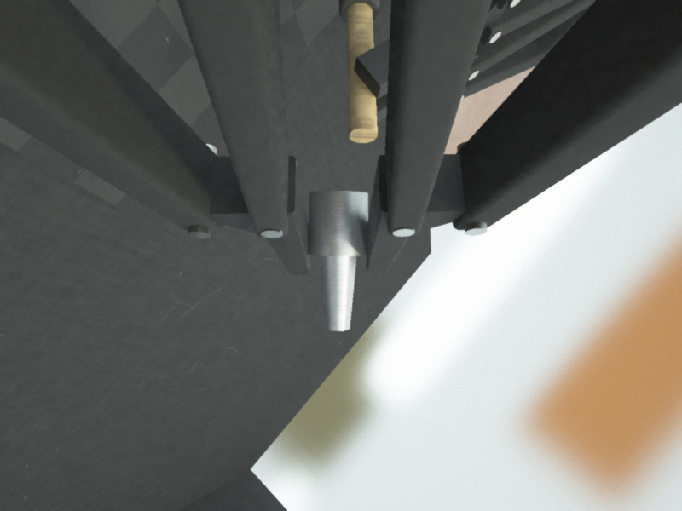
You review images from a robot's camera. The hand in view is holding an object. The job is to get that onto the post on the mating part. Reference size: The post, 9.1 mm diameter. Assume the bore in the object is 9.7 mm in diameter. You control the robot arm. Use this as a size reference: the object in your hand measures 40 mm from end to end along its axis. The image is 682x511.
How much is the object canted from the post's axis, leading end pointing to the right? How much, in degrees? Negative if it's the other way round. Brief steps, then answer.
Leading end at (337, 192)
30 mm back along its center line: (337, 295)
If it were straight, that would be at (339, 293)
The difference has a component of 2.7 px to the left
At about 3.53 px/mm, that's 2.7 / 3.53 = 0.8 mm
Its back end leans asin(0.8 / 30) = 2° that way, so its leading end points to the right
=> 2
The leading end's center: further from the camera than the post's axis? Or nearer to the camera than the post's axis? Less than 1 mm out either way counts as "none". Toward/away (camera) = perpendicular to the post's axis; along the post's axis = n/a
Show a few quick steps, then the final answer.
Leading end at (337, 192), post at (363, 135)
Gap along the axis ≈ 23.8 mm
Pushed straight on, it lands at (337, 121)
Its miss has a component of 14.4 px nearer to the camera
Scale that way ≈ 1.78 px/mm
Offset = 14.4 / 1.78 = 8.1 mm
=> nearer
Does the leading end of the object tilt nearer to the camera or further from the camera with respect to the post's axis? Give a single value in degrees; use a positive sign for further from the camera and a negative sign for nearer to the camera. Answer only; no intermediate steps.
-21
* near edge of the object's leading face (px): (336, 190)
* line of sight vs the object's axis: 86 degrees
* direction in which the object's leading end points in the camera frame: [0.00, -1.00, -0.07]
